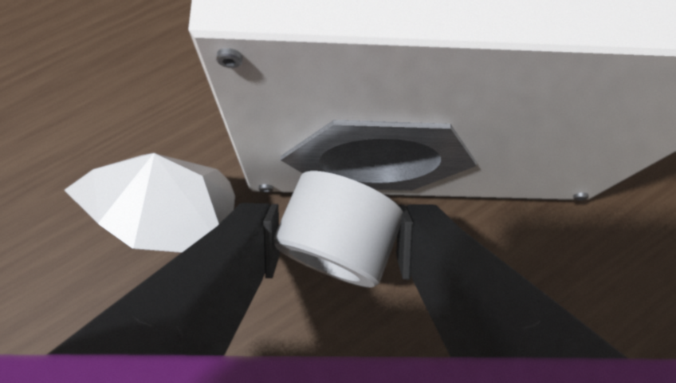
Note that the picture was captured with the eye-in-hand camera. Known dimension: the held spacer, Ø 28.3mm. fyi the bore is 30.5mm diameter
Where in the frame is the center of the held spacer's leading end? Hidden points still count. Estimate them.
(351,197)
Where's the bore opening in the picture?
(379,163)
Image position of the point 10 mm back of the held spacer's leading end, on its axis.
(337,233)
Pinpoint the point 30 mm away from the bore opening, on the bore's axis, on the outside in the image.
(381,283)
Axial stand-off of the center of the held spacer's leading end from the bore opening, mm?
7.6 mm
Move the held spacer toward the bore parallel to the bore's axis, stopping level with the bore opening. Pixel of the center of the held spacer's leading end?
(351,170)
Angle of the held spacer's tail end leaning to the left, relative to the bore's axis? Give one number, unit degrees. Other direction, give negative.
21
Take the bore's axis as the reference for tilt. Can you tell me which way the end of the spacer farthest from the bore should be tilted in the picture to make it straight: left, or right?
Right
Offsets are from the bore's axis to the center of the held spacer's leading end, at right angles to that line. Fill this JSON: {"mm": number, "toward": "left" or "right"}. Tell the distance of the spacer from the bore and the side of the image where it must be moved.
{"mm": 7.1, "toward": "right"}
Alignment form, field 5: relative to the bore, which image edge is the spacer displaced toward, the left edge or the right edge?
Left edge
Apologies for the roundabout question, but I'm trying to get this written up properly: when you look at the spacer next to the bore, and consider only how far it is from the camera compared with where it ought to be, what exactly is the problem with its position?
It's too far from the camera
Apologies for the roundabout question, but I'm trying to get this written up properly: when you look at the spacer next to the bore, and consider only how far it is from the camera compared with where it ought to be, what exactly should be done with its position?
Move it closer to the camera
